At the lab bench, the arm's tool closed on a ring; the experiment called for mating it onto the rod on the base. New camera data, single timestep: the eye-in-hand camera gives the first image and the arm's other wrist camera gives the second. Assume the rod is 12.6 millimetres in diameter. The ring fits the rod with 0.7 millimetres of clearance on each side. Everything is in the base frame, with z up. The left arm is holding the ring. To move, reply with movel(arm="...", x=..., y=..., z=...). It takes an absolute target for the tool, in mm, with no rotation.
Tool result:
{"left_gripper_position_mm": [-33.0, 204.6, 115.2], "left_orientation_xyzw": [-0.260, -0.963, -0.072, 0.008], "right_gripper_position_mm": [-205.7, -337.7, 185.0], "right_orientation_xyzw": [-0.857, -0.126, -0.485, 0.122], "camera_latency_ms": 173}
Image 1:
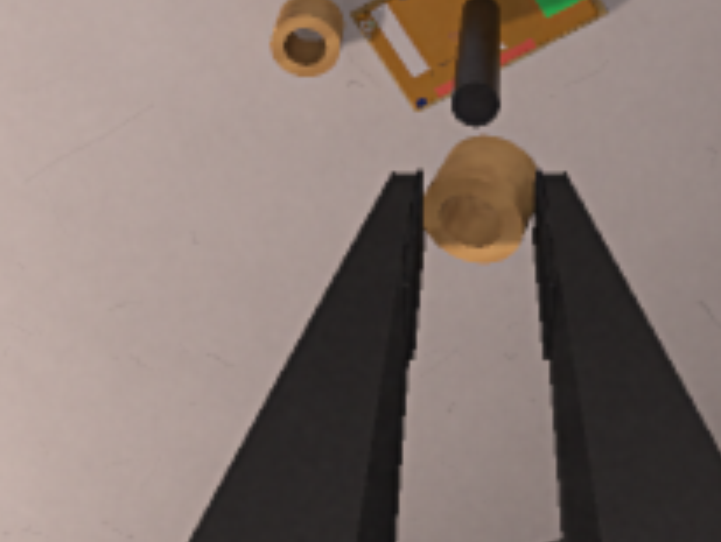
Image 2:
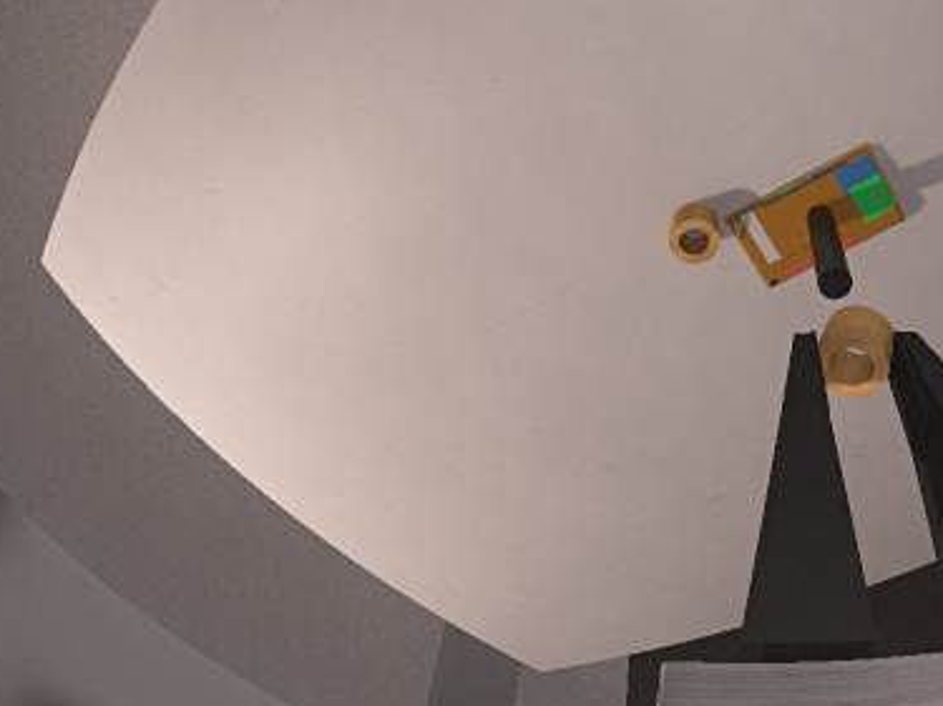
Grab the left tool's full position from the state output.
[-33.0, 204.6, 115.2]
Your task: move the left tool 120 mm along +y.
movel(arm="left", x=-33.0, y=324.6, z=115.2)
